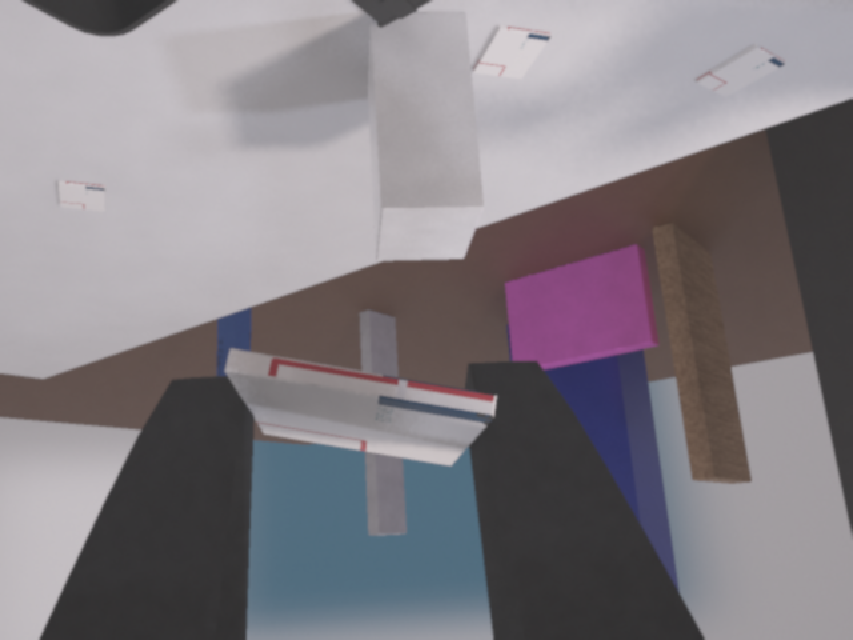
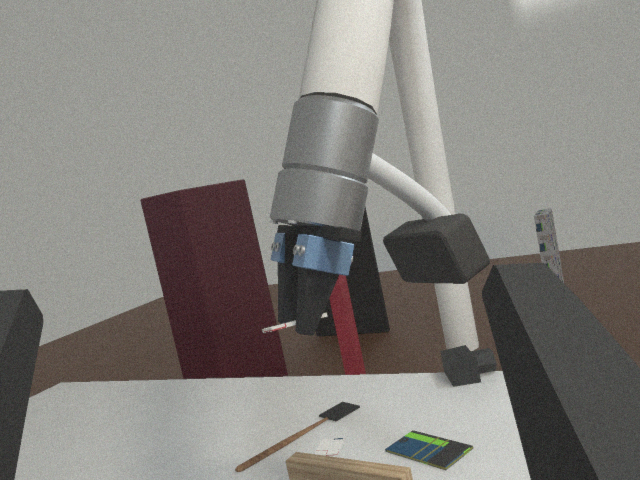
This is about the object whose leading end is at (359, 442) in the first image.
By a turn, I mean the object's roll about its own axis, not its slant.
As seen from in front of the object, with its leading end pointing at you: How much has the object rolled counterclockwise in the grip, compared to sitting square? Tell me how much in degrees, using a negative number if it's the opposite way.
13
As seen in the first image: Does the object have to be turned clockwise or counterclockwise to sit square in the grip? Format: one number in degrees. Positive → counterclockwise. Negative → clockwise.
13
